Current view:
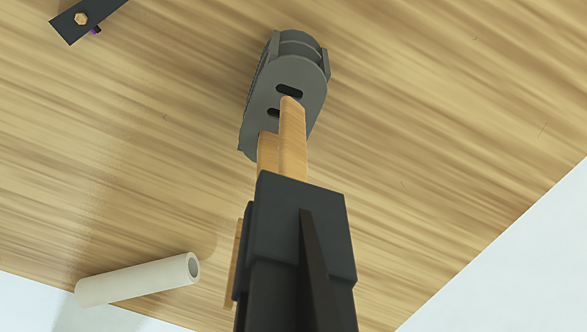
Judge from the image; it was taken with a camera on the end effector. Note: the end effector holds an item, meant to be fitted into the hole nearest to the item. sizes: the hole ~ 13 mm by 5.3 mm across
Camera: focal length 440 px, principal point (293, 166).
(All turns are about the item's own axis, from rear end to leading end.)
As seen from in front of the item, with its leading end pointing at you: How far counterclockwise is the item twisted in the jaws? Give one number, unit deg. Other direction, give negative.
18
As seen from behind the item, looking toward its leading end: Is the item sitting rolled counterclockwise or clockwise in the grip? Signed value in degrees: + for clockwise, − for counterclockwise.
18
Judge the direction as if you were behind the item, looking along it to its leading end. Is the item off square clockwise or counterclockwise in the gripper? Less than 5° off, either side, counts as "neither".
clockwise
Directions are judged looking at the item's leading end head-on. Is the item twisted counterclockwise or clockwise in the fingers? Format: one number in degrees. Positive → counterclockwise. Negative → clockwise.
18
